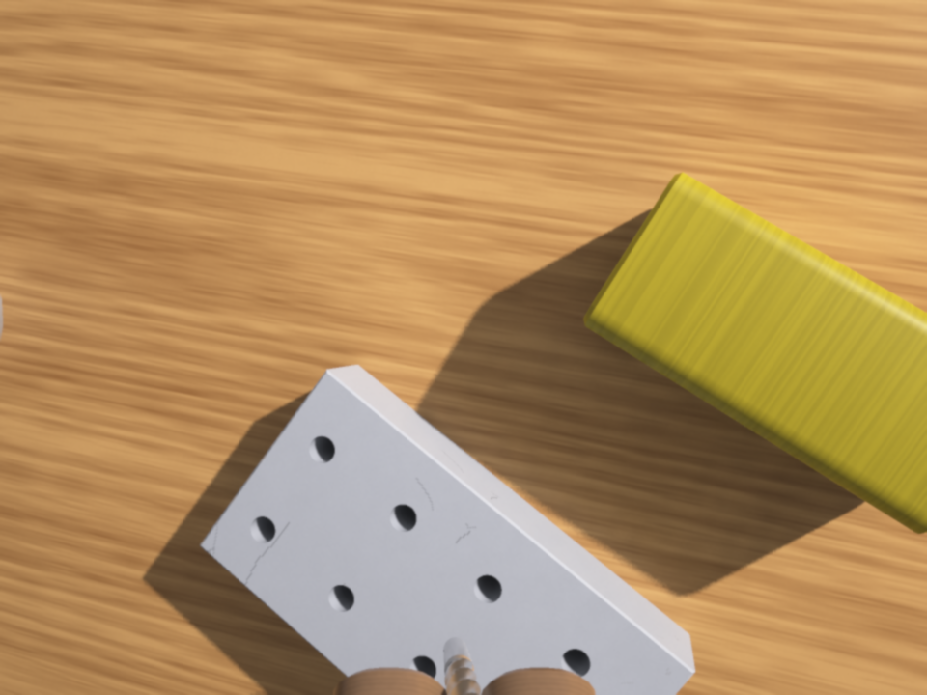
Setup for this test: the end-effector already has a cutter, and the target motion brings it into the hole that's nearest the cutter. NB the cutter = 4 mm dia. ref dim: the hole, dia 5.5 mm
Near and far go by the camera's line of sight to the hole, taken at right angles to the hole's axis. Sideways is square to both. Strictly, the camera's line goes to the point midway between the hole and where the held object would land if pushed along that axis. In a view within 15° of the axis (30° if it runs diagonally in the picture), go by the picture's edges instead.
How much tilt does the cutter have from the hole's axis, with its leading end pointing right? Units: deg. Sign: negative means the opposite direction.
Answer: -4
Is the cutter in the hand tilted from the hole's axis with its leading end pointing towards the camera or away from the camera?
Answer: away
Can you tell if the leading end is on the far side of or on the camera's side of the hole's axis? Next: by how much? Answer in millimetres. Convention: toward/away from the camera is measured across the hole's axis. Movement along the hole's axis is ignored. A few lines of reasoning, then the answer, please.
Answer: Leading end at (455,649), hole at (487,589)
Gap along the axis ≈ 22.0 mm
Pushed straight in, it lands at (480,605)
Its miss has a component of 17.5 px away from the camera
Scale that way ≈ 4.95 px/mm
Offset = 17.5 / 4.95 = 3.5 mm
Answer: far side, 3.5 mm
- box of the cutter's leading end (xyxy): [443, 637, 467, 662]
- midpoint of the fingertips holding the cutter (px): (464,691)
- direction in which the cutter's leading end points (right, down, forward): [-0.03, 0.26, 0.97]
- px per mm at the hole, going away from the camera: 5.0
